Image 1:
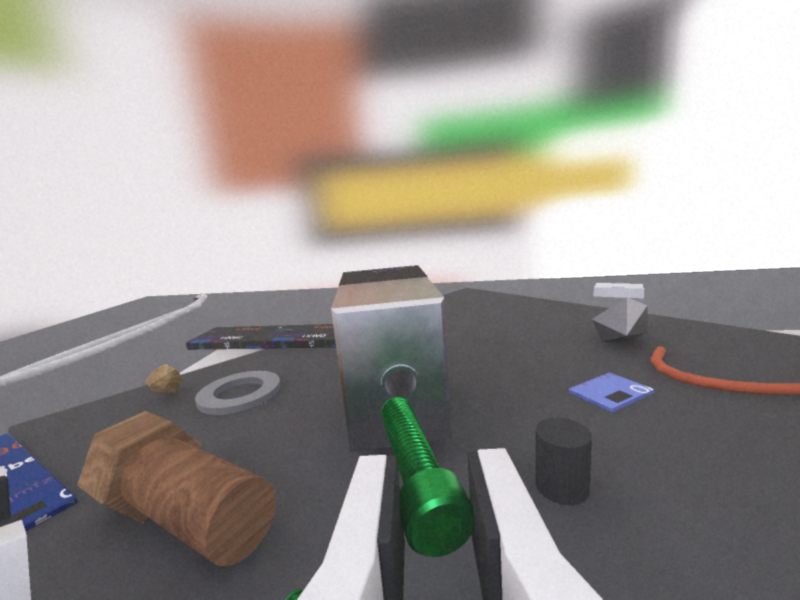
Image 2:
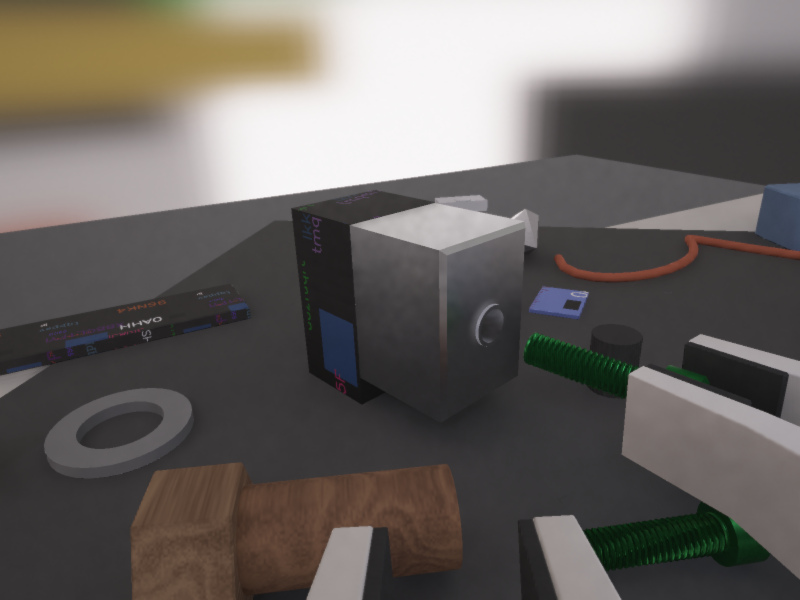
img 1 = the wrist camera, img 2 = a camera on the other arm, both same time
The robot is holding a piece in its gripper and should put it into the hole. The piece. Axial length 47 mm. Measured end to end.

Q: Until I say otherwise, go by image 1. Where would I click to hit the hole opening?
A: (400, 383)

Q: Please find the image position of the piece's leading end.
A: (396, 410)

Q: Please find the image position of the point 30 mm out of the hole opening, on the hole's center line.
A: (409, 430)

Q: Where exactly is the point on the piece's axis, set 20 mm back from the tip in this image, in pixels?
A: (411, 449)

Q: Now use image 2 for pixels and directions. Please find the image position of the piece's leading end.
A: (530, 347)

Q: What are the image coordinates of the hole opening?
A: (492, 325)

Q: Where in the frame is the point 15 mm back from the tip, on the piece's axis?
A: (579, 364)

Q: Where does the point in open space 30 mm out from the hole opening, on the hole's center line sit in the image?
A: (576, 357)

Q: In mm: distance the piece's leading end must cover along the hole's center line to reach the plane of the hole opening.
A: 16.7 mm

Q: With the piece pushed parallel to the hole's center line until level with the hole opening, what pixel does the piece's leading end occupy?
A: (486, 330)

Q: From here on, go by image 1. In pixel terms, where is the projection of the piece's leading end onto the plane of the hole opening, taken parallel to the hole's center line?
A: (392, 386)

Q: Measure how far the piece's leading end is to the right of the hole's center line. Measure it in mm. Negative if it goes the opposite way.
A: -3.0

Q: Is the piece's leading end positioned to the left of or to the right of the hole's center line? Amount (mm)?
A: 3.0 mm left

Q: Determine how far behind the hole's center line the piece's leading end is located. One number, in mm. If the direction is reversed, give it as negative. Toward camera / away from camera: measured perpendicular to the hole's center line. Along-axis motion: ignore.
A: 0.5

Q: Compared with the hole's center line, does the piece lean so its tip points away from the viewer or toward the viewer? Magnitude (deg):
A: 3° toward

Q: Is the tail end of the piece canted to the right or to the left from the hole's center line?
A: Right
